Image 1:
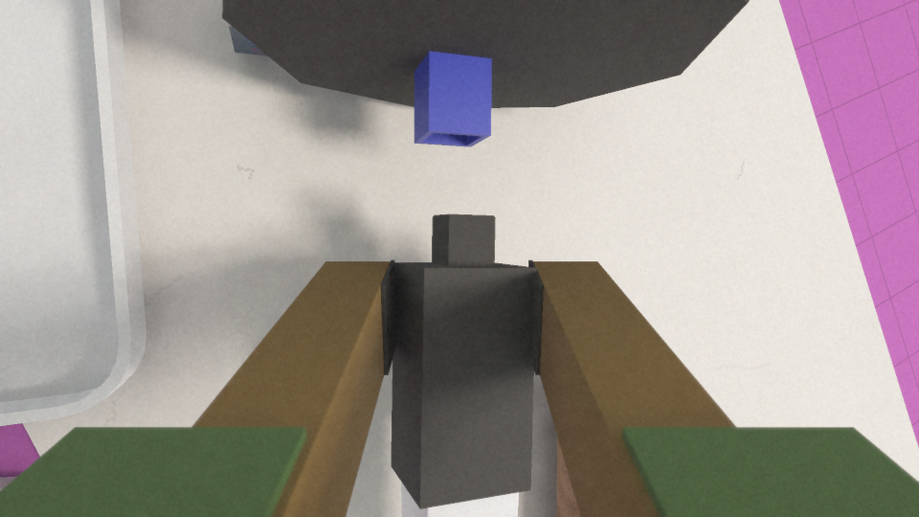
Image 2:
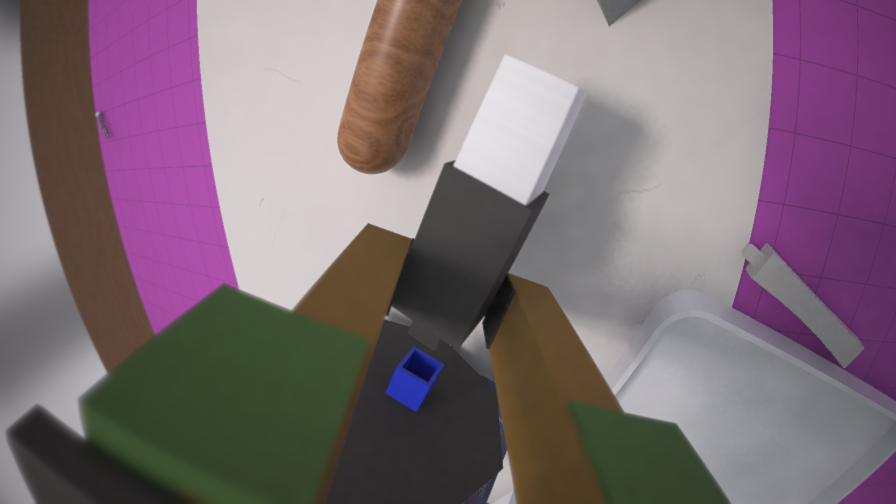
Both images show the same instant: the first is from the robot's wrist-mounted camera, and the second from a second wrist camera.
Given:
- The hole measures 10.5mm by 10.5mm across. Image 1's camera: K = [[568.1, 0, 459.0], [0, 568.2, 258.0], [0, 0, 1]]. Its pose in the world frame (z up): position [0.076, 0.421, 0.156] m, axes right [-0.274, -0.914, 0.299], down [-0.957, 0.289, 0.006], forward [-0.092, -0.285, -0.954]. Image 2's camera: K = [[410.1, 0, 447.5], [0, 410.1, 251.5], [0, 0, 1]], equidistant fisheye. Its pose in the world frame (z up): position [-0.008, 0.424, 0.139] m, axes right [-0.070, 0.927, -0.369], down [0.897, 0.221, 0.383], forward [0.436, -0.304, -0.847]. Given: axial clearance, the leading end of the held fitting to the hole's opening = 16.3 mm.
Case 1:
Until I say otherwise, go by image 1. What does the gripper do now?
Tilt the held fitting's tail end 2° towards the camera, pivoting on its leading end. Turn it 5° counterclockwise, as seen from its tail end. Move the held fitting 2.7 mm left and 1.3 mm away from the camera. Then push it straight in.

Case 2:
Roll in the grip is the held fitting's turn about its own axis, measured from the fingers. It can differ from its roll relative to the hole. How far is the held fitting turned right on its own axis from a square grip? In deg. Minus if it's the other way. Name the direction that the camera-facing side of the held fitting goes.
22
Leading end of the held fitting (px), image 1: (463,215)
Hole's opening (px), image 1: (451,139)
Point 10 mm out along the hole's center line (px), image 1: (450,186)
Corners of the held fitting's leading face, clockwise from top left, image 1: (433,215), (450,213), (494,215), (475,216)
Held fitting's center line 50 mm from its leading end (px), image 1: (458,447)
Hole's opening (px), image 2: (421,365)
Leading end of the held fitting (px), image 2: (427,335)
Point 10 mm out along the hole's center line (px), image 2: (430,347)
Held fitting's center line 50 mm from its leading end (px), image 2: (490,201)
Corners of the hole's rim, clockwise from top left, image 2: (414,349), (439,364), (428,382), (401,367)
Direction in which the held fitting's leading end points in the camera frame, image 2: [-0.36, 0.81, 0.47]
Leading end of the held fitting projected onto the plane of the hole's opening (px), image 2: (413,366)
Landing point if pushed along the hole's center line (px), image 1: (463,138)
